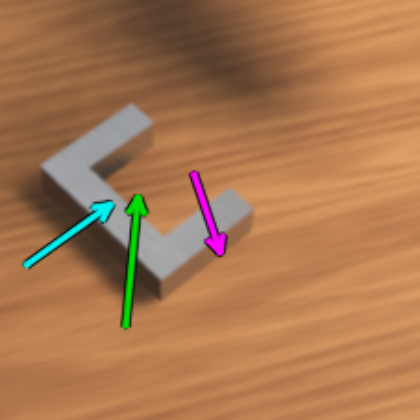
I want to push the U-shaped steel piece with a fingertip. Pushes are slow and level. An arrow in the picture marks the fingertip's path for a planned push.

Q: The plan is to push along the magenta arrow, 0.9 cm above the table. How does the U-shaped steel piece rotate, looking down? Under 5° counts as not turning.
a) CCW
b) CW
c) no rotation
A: b

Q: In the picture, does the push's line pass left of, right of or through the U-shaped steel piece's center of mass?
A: Right of it

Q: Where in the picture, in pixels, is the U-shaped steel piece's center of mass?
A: (135, 205)

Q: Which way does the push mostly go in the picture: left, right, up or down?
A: down

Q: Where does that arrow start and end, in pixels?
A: From (193, 174) to (220, 252)
